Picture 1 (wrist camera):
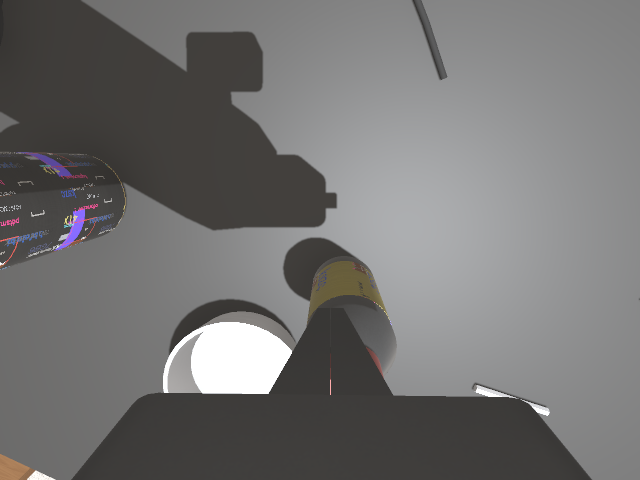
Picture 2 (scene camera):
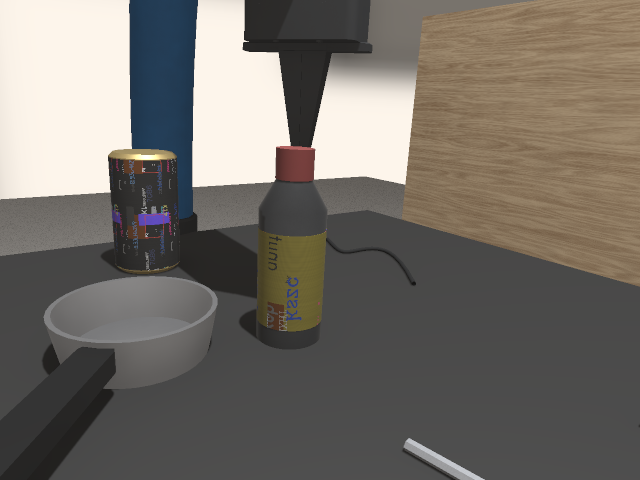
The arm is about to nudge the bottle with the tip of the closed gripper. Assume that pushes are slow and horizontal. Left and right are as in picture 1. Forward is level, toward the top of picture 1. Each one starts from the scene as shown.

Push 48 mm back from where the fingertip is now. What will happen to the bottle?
It starts to tip over.

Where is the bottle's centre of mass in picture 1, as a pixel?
[347, 317]

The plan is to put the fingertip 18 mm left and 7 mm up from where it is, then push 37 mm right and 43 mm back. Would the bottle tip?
Yes.

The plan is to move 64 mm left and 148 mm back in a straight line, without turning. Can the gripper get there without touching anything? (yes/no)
yes

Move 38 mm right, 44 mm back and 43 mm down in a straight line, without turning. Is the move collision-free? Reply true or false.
false
